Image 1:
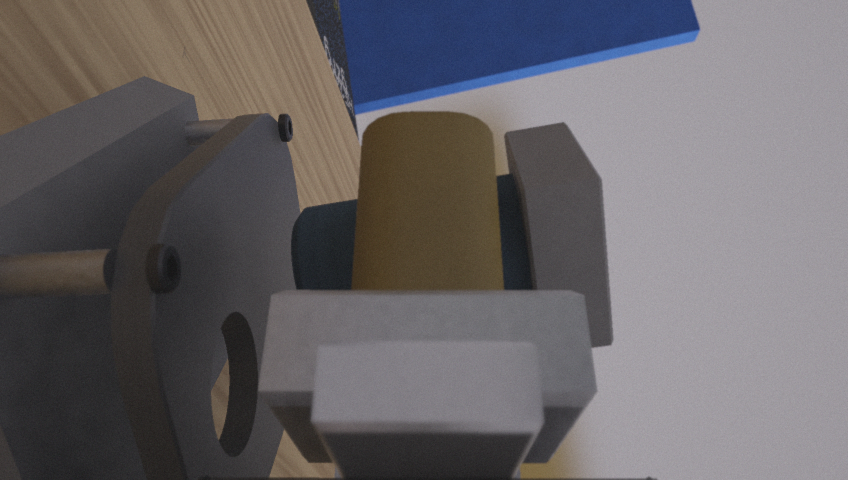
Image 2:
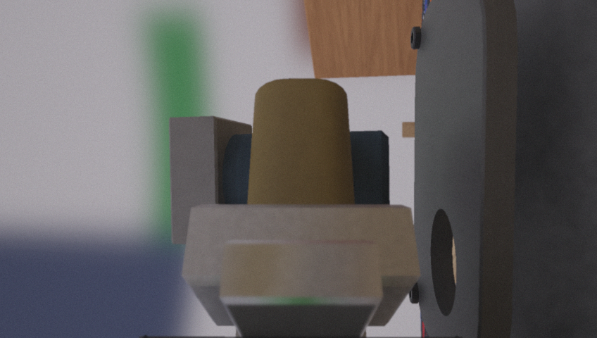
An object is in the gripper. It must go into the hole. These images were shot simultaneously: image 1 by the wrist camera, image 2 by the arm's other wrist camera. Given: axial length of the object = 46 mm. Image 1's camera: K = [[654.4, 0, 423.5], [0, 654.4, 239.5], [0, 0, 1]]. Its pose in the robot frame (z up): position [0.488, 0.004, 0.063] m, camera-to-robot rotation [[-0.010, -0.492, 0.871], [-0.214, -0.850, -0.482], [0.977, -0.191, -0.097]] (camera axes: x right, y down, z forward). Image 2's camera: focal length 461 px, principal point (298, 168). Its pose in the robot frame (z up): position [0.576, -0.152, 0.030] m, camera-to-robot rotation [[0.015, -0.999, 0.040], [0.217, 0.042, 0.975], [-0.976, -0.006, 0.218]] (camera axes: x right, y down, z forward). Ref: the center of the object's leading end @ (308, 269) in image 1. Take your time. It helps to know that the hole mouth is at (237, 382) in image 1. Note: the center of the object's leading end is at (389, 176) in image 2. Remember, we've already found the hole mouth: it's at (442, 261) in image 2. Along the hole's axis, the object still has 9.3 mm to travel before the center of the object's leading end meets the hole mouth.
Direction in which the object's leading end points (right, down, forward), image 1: [-0.98, 0.15, 0.10]

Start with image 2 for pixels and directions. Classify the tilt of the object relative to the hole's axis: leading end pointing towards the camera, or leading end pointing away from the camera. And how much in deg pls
7° towards

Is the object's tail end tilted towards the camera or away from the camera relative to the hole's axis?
Away
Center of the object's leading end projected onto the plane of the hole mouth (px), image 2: (431, 176)

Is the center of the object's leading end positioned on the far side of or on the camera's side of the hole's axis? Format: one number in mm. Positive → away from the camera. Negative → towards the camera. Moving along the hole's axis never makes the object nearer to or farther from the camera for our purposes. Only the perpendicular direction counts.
7

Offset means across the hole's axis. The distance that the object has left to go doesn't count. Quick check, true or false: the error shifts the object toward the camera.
False
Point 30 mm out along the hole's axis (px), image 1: (438, 373)
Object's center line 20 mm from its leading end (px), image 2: (300, 177)
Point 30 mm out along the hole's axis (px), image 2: (292, 259)

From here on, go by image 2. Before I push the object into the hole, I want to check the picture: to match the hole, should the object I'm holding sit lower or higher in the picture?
lower
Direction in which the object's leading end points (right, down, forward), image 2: [0.98, -0.01, -0.19]
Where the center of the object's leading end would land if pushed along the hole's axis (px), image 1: (253, 272)
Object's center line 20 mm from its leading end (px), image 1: (428, 251)
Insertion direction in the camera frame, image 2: [1.00, 0.00, -0.07]

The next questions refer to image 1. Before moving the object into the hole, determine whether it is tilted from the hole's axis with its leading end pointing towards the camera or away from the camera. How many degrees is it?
4° away

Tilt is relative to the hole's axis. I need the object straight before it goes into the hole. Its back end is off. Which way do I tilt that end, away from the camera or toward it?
Away from the camera.
